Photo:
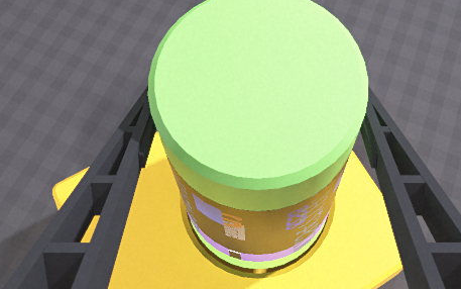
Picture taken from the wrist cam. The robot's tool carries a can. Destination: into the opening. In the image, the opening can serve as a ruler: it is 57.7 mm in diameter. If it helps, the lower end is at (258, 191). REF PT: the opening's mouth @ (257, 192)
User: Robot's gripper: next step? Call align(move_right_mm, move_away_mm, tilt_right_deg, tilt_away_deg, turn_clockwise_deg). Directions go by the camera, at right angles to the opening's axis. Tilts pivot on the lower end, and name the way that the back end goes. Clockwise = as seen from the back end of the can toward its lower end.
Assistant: align(-0.2, -0.3, 0, 0, 0)

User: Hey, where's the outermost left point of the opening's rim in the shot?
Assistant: (185, 191)

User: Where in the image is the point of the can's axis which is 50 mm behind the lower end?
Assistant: (258, 145)

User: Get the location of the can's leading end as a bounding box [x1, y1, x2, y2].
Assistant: [191, 128, 324, 263]

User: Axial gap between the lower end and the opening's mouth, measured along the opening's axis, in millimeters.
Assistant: 0.2 mm

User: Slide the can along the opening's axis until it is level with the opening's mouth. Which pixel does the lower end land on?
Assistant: (258, 191)

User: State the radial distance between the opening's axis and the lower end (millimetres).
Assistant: 0.4 mm
